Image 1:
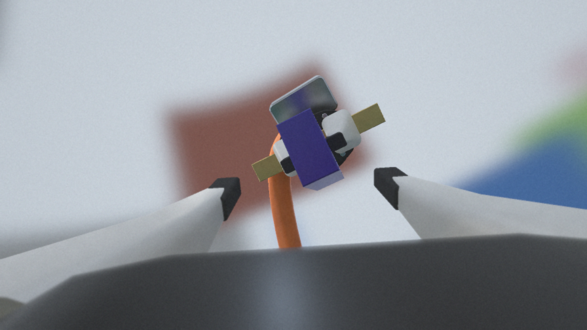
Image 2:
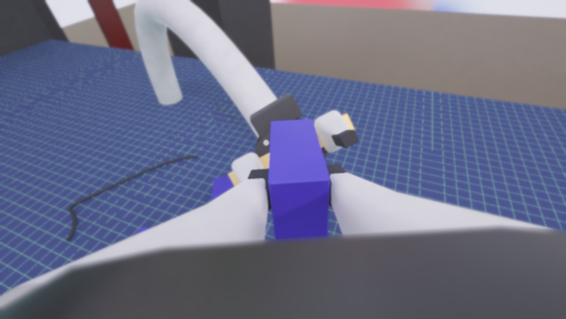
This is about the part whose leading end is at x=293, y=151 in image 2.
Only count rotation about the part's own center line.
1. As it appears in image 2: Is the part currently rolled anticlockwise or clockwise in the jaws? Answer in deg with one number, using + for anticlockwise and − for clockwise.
0
